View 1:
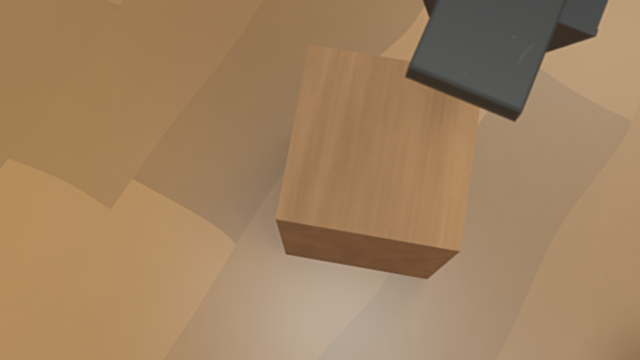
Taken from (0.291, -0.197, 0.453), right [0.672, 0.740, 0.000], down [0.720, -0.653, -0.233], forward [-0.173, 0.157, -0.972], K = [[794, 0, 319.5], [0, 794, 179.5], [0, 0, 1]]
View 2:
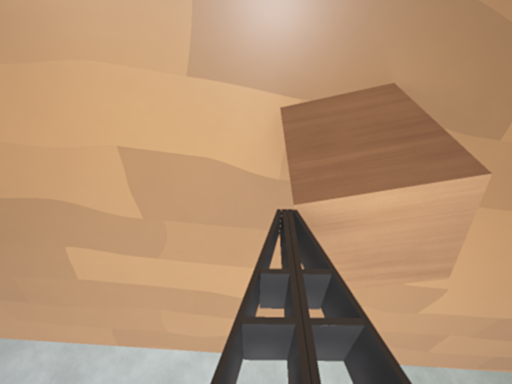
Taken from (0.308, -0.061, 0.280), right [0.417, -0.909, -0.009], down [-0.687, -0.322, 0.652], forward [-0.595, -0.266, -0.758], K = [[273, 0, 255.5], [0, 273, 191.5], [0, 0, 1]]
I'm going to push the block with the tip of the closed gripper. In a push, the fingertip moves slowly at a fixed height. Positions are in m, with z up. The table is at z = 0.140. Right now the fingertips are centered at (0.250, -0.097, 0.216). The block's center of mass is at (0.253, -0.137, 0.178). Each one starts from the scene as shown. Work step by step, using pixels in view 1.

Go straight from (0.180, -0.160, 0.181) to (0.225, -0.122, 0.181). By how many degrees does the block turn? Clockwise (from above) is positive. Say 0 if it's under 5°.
Center of mass: (374, 173)
Path: (190, 70) to (351, 88)
Looking along the push, its line passes 0.030 m left of the center of mass.
Pushing on the left turns it clockwise.
Answer: 26

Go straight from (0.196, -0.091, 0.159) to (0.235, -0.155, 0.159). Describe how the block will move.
Center of mass: (374, 173)
Path: (356, 10) to (303, 184)
Looking along the push, its line passes 0.025 m right of the center of mass.
Pushing on the right turns it counterclockwise.
Answer: It slides, and turns counterclockwise by about 45° (seen from above).
